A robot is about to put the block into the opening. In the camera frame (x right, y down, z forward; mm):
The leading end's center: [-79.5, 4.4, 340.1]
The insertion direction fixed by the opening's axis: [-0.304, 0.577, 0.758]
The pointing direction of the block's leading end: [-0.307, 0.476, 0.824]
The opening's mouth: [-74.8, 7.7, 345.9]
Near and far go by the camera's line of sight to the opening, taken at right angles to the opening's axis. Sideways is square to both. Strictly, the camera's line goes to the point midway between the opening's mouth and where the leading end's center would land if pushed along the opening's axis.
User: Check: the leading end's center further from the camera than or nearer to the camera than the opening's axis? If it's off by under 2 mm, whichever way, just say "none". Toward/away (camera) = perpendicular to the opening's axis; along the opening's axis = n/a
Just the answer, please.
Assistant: none
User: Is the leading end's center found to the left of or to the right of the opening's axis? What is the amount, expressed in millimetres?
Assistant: left, 6.5 mm
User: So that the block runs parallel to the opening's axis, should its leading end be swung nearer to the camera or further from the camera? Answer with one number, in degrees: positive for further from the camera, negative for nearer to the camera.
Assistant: -7
